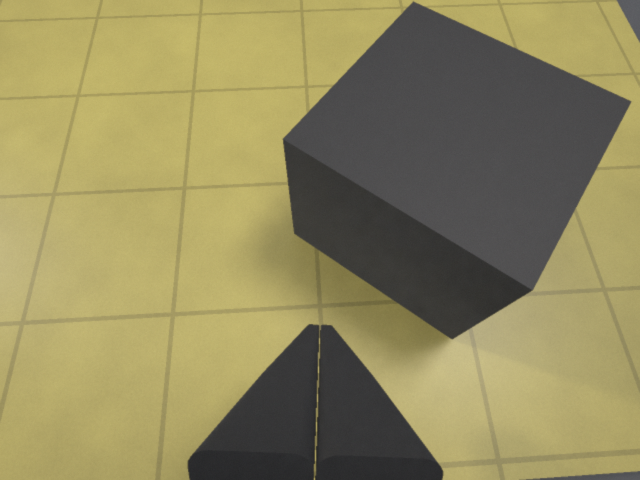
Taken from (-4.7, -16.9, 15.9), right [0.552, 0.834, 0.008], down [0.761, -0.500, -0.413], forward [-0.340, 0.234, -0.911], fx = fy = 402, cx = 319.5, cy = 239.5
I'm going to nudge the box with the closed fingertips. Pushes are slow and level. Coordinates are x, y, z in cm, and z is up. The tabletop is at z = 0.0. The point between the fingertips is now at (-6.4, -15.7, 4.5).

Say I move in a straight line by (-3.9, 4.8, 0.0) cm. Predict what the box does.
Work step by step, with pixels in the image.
The push goes from (319, 339) to (373, 163).
In the image, it goes mostly up.
The center of mass is at (433, 179). Projected to the push's height, it's at (443, 158).
The push's line passes left of the center of mass.
Pushing up, left of the center of mass, turns it clockwise.
Answer: It slides, and turns clockwise by about 20° (seen from above).

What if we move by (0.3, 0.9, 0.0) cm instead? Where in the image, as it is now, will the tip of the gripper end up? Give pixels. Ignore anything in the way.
(351, 329)

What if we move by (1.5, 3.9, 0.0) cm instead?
(460, 308)

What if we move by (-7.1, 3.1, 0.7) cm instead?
(279, 109)
